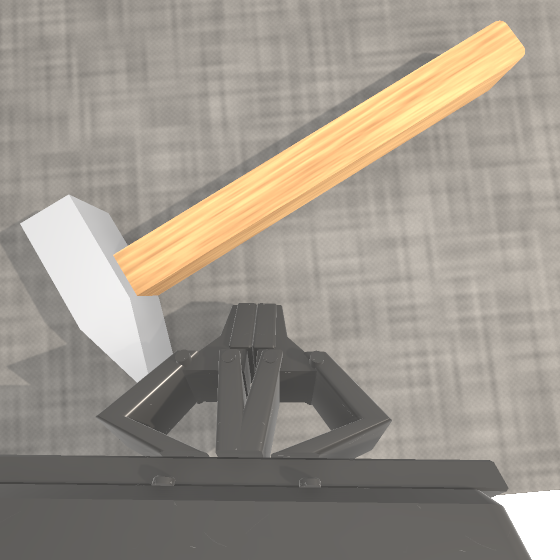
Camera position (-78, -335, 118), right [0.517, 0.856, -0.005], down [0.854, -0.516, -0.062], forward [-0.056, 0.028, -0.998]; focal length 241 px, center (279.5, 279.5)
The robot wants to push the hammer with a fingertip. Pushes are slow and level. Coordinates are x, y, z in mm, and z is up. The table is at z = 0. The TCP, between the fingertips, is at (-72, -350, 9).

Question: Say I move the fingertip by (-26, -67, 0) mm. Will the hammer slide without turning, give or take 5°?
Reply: No
